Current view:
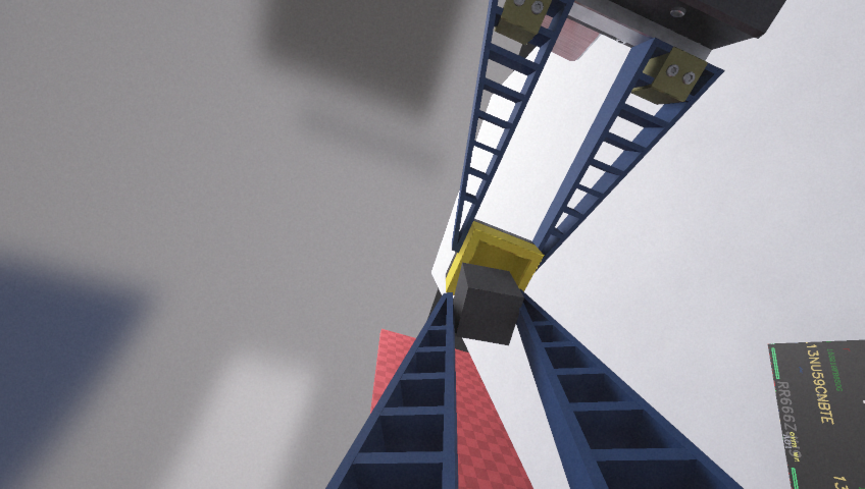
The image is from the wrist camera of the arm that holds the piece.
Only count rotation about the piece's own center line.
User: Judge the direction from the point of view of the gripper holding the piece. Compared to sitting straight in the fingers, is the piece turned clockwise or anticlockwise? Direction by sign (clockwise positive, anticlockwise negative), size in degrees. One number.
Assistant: +16

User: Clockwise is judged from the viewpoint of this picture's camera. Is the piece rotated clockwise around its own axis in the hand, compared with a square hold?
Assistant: yes

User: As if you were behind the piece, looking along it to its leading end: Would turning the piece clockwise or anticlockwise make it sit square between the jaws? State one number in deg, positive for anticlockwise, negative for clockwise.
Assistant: +16

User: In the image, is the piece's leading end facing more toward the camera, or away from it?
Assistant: away

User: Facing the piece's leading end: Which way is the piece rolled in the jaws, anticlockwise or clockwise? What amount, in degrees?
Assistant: anticlockwise, 16 degrees
